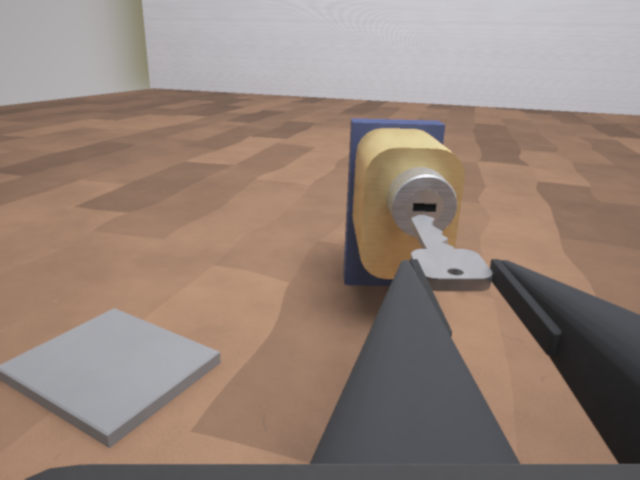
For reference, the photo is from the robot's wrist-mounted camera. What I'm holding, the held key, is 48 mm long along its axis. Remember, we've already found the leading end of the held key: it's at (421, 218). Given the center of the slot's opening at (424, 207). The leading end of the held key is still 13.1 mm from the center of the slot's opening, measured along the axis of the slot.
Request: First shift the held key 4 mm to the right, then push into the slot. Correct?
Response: Yes. It's already straight, so go ahead.
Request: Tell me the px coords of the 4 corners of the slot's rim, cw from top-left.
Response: (413, 202), (436, 203), (435, 212), (412, 211)
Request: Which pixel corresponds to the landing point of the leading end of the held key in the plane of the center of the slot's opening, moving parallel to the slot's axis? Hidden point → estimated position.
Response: (413, 206)
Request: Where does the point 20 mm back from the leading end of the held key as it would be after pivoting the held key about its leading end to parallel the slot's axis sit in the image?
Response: (434, 241)
